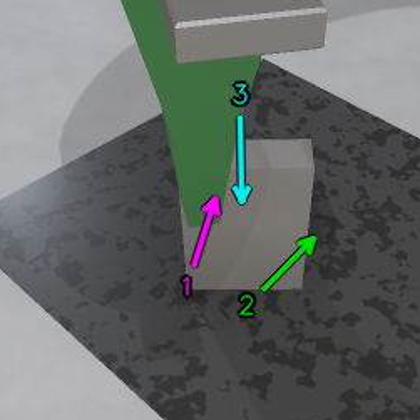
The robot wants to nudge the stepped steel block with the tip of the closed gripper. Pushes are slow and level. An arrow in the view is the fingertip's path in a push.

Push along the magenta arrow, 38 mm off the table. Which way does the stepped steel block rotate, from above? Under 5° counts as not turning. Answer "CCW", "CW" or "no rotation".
CW
